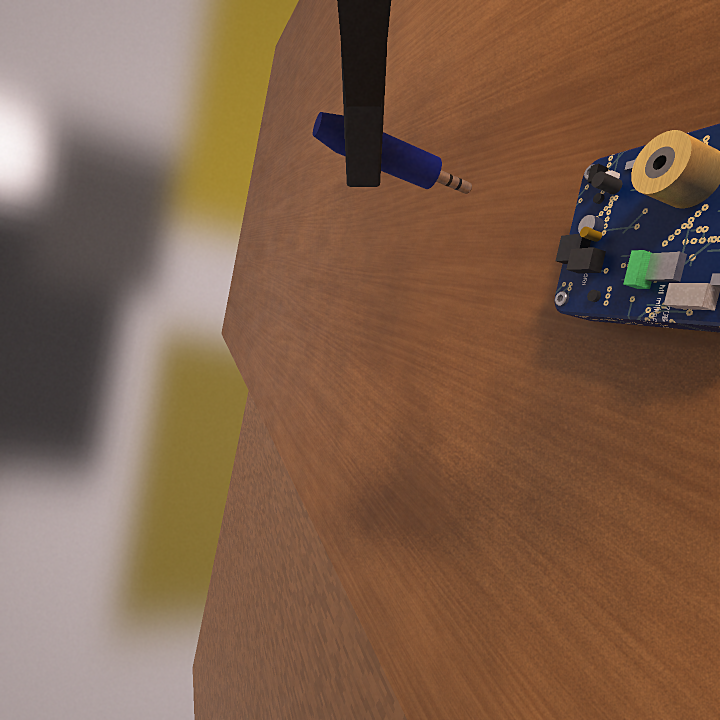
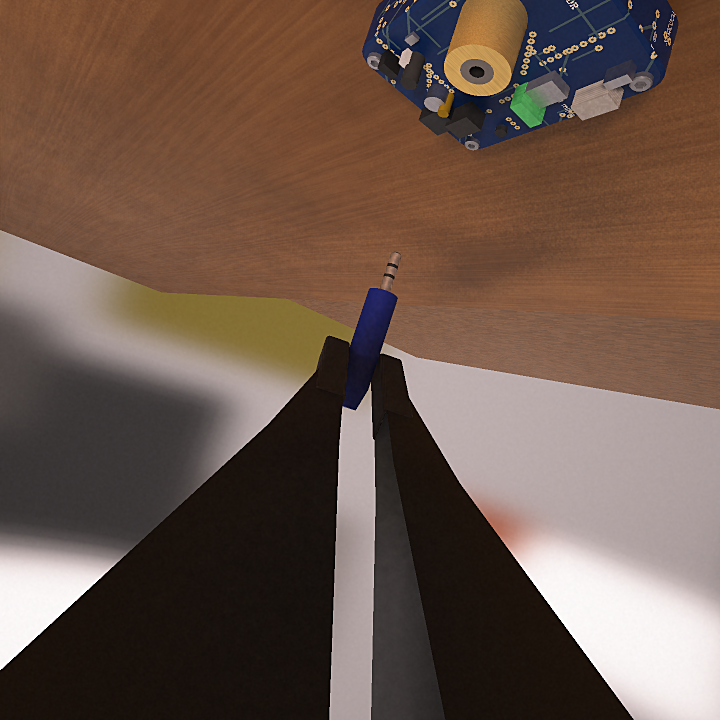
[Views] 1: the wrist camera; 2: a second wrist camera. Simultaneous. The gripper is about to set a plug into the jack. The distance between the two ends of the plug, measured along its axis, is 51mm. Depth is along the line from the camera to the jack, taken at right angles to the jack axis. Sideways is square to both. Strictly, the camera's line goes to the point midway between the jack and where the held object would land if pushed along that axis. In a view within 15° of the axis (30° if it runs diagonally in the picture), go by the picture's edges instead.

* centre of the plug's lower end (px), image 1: (469, 189)
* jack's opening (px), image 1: (659, 162)
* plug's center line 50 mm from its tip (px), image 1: (320, 125)
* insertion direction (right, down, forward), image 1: [0.91, 0.15, 0.39]
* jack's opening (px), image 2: (476, 72)
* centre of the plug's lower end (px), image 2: (396, 253)
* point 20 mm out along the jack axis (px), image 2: (454, 143)
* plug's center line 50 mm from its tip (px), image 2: (346, 404)
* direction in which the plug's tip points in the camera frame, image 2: [0.31, -0.94, 0.14]
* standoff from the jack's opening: 40.8 mm
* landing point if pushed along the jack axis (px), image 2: (434, 136)
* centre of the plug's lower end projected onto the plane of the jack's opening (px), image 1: (566, 223)
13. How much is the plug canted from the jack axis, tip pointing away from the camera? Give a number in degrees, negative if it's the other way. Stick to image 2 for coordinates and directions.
+3
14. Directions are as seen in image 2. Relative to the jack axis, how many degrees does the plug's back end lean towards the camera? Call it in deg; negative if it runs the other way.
+3
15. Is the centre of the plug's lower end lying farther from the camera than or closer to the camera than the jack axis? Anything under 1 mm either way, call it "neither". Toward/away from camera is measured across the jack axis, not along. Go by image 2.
farther
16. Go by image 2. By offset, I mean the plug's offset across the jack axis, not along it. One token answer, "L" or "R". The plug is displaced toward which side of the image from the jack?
L
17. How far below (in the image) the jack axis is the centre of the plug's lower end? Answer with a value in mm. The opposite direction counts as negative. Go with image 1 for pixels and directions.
+25.2
